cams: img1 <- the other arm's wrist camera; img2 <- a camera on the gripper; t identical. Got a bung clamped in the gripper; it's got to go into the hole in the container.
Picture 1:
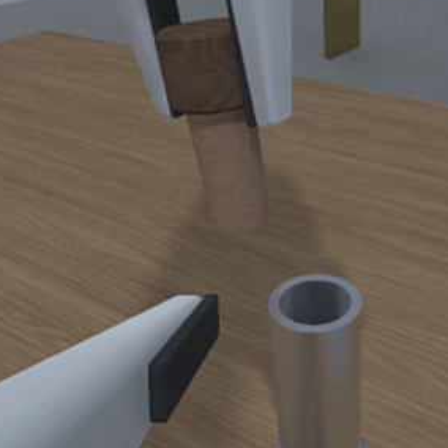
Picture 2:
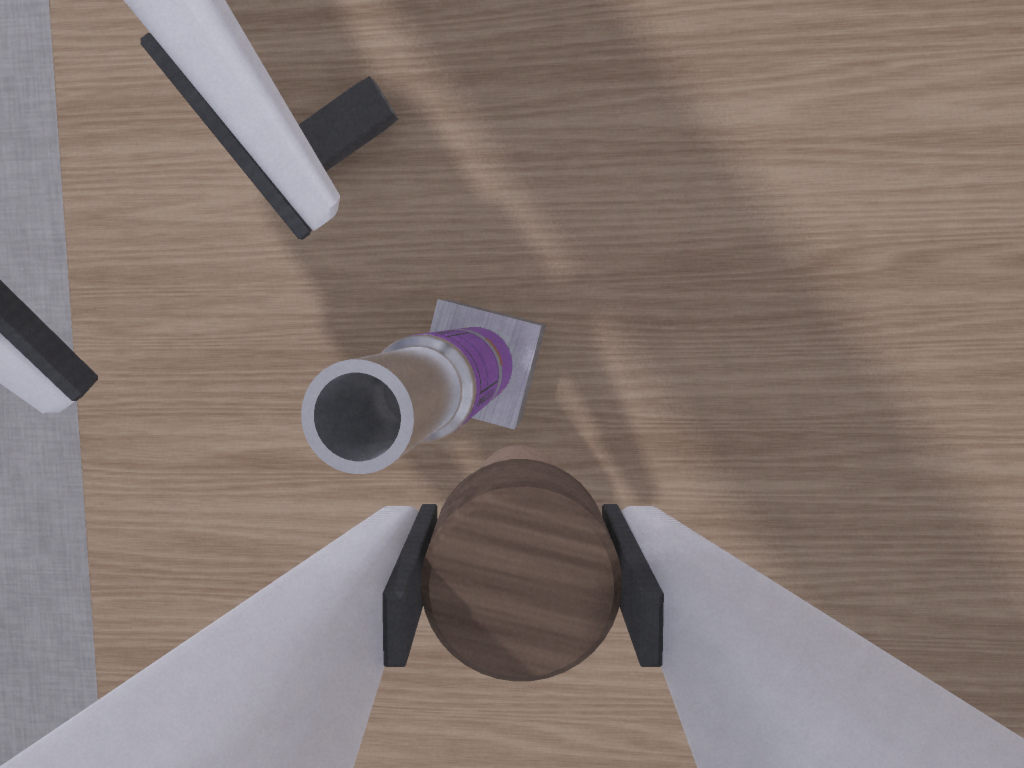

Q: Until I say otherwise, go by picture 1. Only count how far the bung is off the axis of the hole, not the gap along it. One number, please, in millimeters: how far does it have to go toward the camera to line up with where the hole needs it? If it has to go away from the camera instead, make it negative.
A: +26.8 mm
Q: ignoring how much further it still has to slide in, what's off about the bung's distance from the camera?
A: it's too far
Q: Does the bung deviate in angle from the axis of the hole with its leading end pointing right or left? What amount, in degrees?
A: Right, 4°
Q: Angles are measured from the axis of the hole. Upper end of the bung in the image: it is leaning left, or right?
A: left
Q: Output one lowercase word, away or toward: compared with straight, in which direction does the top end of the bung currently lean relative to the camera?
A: away
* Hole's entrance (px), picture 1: (315, 301)
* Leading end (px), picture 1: (240, 217)
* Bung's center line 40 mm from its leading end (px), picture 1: (211, 56)
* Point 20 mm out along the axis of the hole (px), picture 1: (312, 222)
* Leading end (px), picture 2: (518, 487)
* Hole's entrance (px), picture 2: (357, 417)
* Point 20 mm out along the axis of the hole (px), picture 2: (317, 434)
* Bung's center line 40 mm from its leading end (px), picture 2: (520, 567)
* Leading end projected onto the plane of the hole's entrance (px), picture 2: (522, 478)
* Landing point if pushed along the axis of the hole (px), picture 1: (243, 241)
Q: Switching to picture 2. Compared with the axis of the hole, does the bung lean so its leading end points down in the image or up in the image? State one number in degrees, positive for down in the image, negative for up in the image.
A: -1
